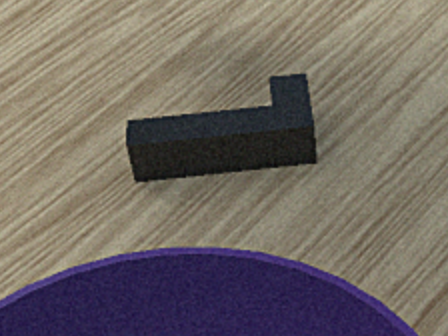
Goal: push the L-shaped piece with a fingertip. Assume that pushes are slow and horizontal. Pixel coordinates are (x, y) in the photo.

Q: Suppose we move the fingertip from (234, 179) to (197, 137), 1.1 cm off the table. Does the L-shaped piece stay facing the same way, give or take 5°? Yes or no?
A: No
